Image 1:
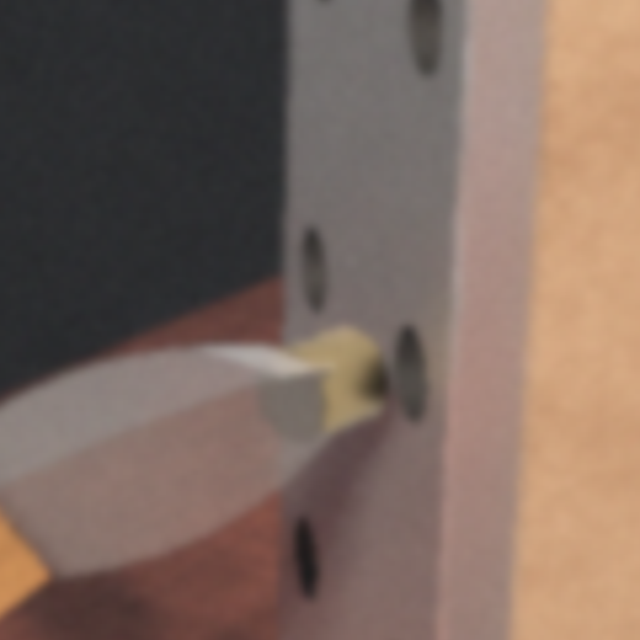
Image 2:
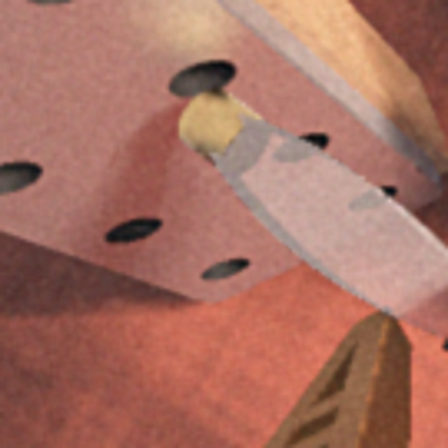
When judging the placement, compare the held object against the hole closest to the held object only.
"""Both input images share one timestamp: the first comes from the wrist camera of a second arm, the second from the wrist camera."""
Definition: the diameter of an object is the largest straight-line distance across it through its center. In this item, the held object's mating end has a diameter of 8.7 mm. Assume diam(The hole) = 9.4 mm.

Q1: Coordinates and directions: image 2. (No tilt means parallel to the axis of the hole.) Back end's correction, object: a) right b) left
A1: b

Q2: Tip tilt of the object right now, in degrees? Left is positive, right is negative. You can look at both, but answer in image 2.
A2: +28°

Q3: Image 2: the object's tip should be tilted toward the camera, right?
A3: yes

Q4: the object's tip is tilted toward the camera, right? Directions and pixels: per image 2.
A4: no

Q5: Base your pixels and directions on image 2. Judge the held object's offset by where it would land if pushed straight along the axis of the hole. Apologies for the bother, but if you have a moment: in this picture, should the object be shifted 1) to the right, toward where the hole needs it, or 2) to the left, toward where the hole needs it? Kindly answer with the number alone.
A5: 1

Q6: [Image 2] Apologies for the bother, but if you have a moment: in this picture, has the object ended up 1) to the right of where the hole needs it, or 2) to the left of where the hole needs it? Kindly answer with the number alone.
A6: 2
